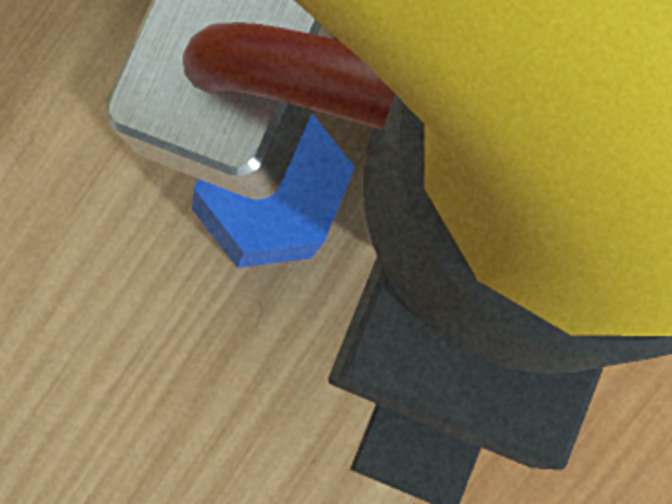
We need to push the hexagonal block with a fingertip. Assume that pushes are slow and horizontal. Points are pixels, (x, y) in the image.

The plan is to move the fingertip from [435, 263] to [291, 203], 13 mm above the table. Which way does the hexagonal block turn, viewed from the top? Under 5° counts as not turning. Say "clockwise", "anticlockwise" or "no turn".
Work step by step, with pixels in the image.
In the image, it goes mostly left.
The center of mass is at [269, 189]. Projected to the push's height, it's at [267, 193].
The push's line passes through the center of mass.
Pushing left, through the center of mass, slides it with almost no turn.
Answer: no turn
